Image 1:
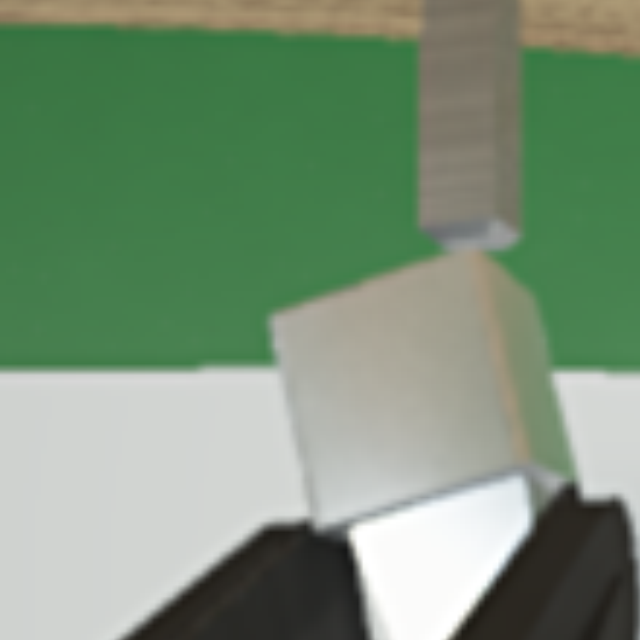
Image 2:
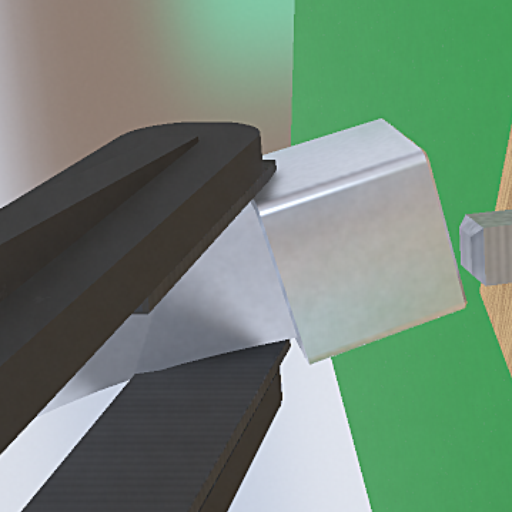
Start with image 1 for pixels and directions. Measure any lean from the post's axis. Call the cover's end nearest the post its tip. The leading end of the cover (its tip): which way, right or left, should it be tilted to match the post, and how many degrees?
Right, 12°
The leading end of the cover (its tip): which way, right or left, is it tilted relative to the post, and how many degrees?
Left, 12°
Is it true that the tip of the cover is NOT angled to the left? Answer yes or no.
no
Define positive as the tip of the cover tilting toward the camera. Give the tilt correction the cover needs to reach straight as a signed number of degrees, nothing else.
5
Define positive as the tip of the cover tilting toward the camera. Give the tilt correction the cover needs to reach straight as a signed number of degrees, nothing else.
5
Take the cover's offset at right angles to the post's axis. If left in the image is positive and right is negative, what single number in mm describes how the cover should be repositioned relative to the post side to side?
-5 mm
